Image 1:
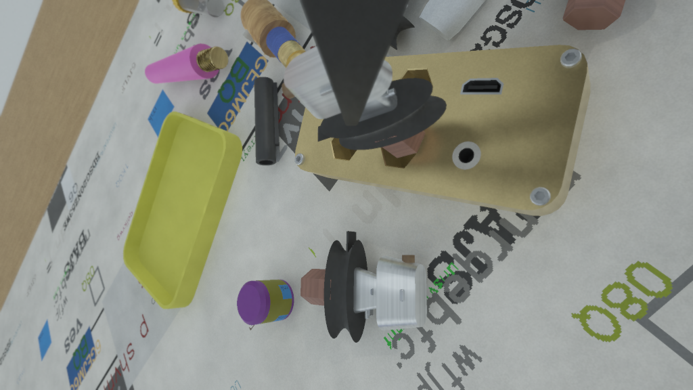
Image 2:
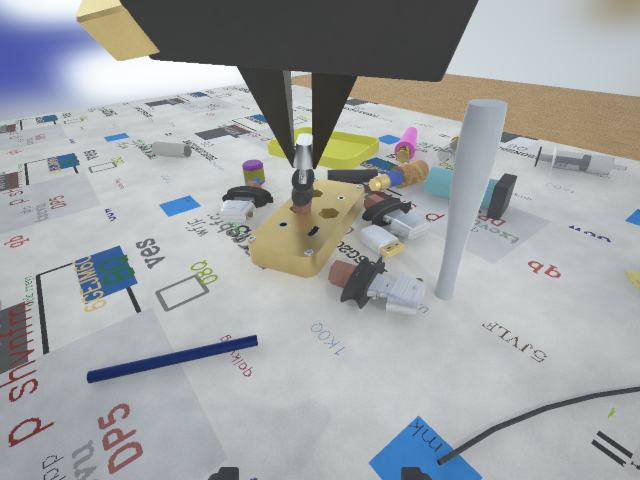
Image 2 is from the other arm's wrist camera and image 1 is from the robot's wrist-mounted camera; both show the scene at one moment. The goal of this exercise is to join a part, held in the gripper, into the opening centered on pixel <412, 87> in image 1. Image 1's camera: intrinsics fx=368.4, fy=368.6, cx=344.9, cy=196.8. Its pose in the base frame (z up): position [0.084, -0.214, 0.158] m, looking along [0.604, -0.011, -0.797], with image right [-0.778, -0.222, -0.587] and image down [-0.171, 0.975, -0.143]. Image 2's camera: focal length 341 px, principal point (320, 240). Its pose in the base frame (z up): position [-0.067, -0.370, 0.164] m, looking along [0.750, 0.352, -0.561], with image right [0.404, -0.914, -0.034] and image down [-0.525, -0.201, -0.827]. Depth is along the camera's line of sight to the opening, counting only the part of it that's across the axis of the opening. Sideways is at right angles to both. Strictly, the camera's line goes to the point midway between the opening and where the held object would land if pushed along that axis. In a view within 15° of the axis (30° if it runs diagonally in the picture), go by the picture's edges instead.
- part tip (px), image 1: (406, 139)
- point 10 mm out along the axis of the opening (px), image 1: (402, 78)
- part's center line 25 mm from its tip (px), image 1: (377, 114)
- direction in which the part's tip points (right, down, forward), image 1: [0.56, 0.24, 0.79]
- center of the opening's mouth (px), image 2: (328, 213)
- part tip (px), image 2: (302, 209)
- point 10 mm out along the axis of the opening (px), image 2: (328, 202)
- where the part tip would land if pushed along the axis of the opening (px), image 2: (302, 210)
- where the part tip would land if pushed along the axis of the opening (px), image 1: (407, 140)
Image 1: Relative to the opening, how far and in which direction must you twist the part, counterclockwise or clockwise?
Twist it 21.0° clockwise.
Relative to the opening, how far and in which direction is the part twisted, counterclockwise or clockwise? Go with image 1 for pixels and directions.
It's twisted 21.0° counterclockwise.
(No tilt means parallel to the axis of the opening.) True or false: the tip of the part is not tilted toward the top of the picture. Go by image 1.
True
